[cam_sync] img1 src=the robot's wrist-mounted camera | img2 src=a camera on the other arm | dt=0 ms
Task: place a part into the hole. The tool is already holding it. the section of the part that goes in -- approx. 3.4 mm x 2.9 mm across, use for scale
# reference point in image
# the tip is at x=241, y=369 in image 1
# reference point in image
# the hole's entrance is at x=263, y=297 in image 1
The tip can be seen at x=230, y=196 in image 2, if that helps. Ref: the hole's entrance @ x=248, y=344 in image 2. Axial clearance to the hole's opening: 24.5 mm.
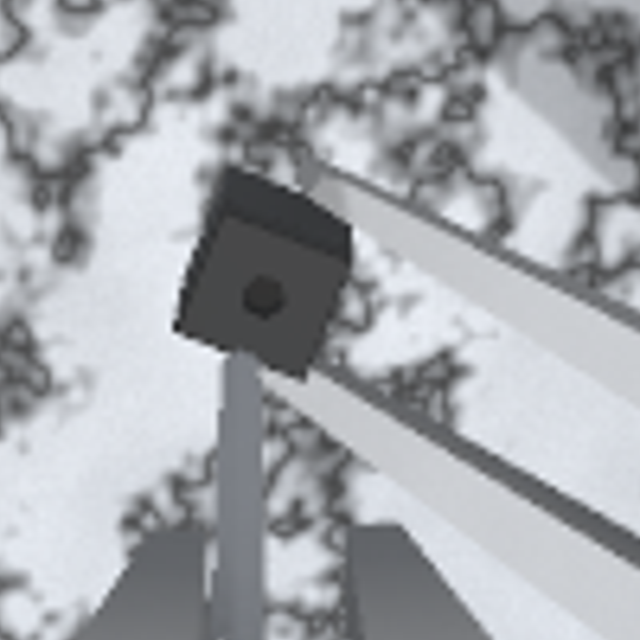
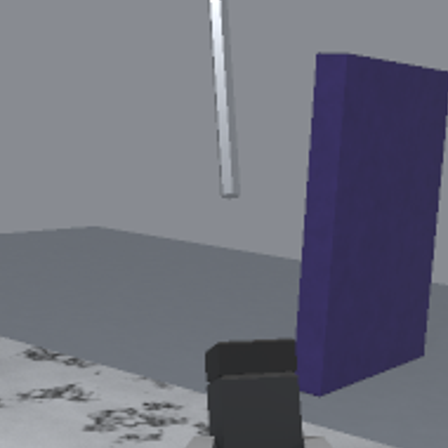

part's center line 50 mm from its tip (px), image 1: x=239, y=584
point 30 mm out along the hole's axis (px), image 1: x=259, y=383
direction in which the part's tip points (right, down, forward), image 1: [-0.03, -0.18, 0.98]
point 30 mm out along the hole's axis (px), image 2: x=235, y=162
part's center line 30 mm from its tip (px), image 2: x=219, y=23
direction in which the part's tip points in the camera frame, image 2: [0.07, 0.99, -0.15]
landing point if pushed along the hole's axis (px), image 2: x=241, y=345
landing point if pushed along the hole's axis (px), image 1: x=246, y=301
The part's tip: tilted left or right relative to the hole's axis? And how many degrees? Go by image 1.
left, 1 degree
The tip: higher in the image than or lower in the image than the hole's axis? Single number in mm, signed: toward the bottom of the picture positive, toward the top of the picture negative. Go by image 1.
0.3
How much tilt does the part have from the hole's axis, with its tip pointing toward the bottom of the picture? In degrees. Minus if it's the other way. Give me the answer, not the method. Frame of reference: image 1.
0
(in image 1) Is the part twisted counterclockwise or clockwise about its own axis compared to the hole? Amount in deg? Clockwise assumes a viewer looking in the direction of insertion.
Unclear from this view: somewhere between 31 degrees clockwise and 8 degrees counterclockwise. A closer look or another angle would help.
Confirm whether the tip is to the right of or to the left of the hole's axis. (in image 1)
left
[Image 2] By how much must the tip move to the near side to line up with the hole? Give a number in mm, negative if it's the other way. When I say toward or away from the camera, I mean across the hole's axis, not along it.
1.1
